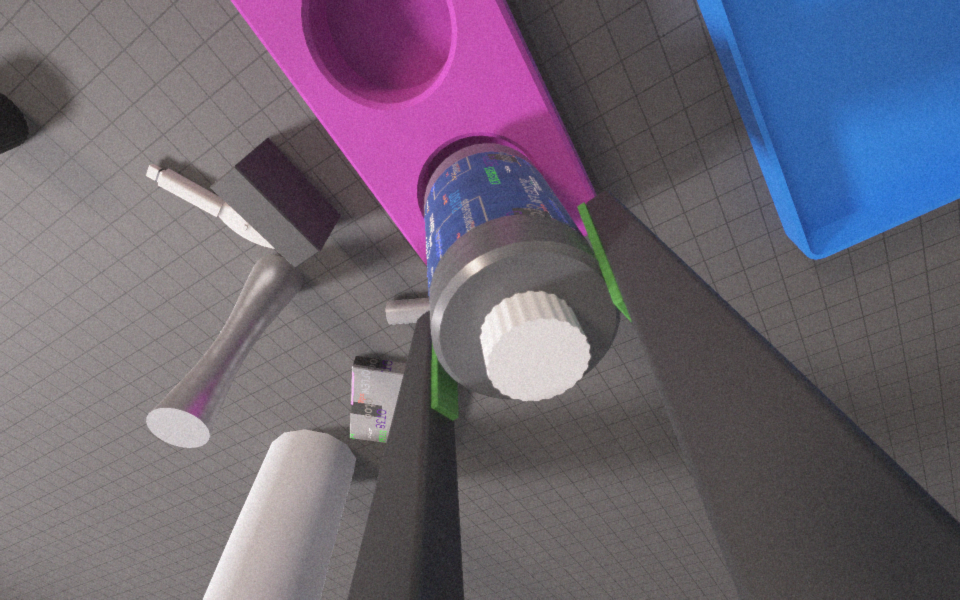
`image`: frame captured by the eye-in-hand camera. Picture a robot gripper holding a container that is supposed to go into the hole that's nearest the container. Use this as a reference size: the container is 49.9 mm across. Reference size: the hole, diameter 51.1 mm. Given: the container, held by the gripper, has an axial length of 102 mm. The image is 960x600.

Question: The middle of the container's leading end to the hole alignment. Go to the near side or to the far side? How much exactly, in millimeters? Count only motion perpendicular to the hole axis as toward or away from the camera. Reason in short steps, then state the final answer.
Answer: Leading end at [485, 203], hole at [481, 197]
Gap along the axis ≈ 9.8 mm
Pushed straight in, it lands at [485, 193]
Its miss has a component of 3.6 px to the near side
Scale that way ≈ 2.19 px/mm
Offset = 3.6 / 2.19 = 1.6 mm
Answer: Far side, 1.6 mm
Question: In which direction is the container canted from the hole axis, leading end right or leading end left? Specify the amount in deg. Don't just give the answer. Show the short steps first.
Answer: Leading end at [485, 203]
50 mm back along its center line: [504, 260]
If it were straight, that would be at [481, 269]
The difference has a component of 22.3 px right
At about 3.07 px/mm, that's 22.3 / 3.07 = 7.3 mm
Its rear end leans asin(7.3 / 50) = 8° that way, so its leading end points left
Answer: Left, 8°
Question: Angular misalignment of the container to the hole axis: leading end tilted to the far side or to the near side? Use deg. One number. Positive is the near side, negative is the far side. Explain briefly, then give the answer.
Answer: Leading end at [485, 203]
50 mm back along its center line: [504, 260]
If it were straight, that would be at [481, 269]
The difference has a component of 10.2 px to the near side
At about 2.61 px/mm, that's 10.2 / 2.61 = 3.9 mm
Its rear end leans asin(3.9 / 50) = 4° that way, so its leading end points to the far side
Answer: -4
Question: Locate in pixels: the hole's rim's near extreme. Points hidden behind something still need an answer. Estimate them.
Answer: [485, 137]
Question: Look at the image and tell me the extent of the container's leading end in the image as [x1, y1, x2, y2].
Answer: [429, 147, 540, 253]
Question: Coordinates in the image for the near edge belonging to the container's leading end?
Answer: [488, 147]
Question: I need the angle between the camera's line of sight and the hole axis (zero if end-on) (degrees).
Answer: 24°
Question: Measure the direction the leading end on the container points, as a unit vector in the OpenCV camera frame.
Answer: [-0.11, -0.53, 0.84]
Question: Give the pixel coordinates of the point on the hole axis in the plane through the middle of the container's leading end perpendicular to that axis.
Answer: [480, 207]
